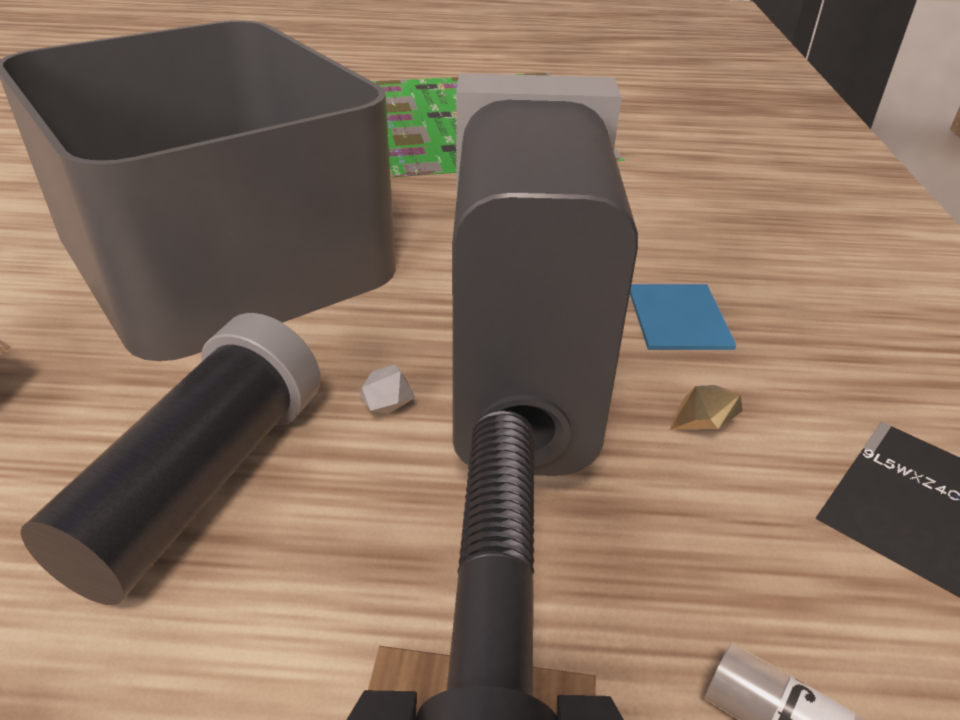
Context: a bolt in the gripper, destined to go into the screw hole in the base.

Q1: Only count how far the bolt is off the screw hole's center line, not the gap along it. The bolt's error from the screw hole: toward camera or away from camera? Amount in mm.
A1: Toward camera, 3.5 mm.

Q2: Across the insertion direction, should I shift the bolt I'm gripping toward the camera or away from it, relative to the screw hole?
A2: I should shift it away from the camera.

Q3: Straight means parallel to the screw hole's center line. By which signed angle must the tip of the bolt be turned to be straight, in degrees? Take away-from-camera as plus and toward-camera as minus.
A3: -2°

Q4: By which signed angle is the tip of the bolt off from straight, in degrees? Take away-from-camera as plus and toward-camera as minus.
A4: +2°

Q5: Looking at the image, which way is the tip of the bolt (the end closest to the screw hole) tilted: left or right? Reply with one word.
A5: right

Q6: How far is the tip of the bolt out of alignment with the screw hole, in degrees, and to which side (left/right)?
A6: 2 degrees, right

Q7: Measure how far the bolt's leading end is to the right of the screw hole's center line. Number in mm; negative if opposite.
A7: -5.1

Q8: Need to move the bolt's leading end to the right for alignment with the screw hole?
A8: yes
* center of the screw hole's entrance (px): [523, 435]
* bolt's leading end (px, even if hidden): [503, 432]
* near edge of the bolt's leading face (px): [502, 410]
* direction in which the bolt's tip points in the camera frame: [0.06, -0.59, 0.80]
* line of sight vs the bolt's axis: 42°
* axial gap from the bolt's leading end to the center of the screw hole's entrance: 2.5 mm
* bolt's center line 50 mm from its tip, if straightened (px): [504, 606]
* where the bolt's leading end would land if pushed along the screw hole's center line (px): [503, 425]
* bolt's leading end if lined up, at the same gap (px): [523, 442]
